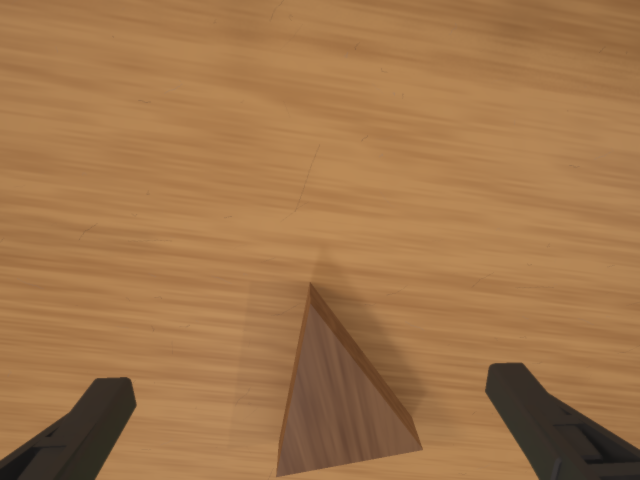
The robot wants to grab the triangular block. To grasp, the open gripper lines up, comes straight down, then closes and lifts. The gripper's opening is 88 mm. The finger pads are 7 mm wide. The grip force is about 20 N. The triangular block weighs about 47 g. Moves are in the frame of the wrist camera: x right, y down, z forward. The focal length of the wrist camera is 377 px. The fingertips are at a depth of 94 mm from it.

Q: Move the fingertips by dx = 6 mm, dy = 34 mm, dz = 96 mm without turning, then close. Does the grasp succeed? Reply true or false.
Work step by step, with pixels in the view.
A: Open fingertips: (241, 382) and (415, 375)
Their height above the table: 9 mm
Way in: clear.
The fingers overlap it by 13 mm from their tips.
Width at the pads: 45 mm
Once gripped, the pads press on it about 20° from head-on.
Weight: about 47 g
Center of mass: (336, 400), 11 mm horizontally from the middle of where it's gripped
The pads can hold that.
Answer: true

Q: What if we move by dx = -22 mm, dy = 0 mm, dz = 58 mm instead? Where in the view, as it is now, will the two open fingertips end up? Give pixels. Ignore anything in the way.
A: (150, 333) and (369, 326)

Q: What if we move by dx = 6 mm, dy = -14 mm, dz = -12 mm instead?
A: (136, 349) and (538, 335)
